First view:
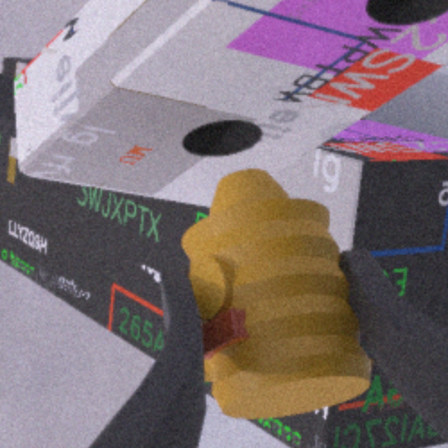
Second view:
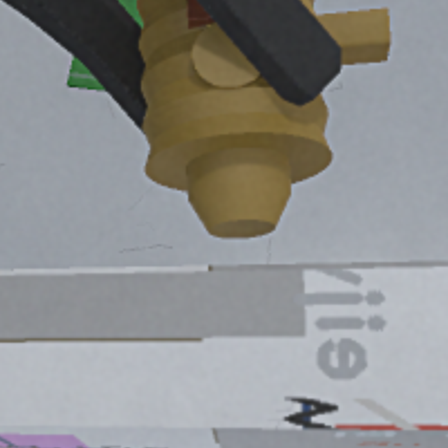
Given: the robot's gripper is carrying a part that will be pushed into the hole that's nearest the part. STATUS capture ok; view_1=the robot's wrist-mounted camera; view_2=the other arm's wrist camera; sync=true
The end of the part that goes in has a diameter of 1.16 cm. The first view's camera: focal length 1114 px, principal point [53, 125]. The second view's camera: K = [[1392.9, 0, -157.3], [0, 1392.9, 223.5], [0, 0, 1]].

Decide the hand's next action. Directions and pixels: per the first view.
Tilt the part's rear end 4° left, pivoting on its tip. Shift the part 2.1 mm left and 4.0 mm to the far side. Then slide it straight in.

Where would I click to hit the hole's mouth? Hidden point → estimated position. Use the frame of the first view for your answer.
[222, 139]

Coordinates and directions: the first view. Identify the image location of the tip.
[243, 180]

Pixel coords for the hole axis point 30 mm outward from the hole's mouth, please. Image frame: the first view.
[252, 330]

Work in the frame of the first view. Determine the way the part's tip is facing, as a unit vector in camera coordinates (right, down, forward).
[-0.13, -0.87, 0.47]

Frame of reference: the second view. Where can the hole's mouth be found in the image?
[284, 307]

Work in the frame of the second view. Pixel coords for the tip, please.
[241, 229]

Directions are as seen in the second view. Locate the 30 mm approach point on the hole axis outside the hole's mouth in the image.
[275, 57]

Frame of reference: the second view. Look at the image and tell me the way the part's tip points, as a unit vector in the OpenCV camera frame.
[-0.02, 0.95, -0.30]

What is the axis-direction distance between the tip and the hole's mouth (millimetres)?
9.0 mm

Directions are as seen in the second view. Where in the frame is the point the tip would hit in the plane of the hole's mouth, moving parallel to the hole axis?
[243, 306]

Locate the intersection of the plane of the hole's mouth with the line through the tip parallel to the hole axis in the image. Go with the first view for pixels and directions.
[234, 125]
